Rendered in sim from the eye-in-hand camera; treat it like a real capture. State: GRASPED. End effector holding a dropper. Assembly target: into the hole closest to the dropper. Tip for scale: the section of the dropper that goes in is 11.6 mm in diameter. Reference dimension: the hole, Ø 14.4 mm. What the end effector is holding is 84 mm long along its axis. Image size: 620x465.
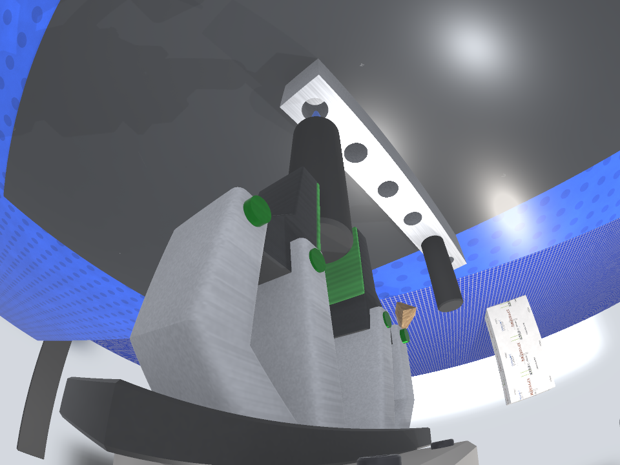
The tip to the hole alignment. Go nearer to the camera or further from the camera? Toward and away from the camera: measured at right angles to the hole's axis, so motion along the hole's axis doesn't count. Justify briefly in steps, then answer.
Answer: Tip at (316, 112), hole at (315, 110)
Gap along the axis ≈ 12.4 mm
Pushed straight in, it lands at (315, 103)
Its miss has a component of 6.7 px nearer to the camera
Scale that way ≈ 1.68 px/mm
Offset = 6.7 / 1.68 = 4.0 mm
Answer: Further
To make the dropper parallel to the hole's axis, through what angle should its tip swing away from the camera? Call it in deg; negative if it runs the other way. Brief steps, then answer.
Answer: If it were straight, the dropper would be seen about 24° from end-on
It's seen about 24° from end-on
Its rear end leans 24 - 24 = 0°
Answer: 0
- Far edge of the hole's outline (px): (315, 121)
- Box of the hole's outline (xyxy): [301, 98, 328, 121]
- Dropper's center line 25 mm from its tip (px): (316, 136)
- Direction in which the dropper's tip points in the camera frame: [0.00, -0.73, 0.69]
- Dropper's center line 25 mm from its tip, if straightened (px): (316, 137)
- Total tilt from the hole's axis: 0°
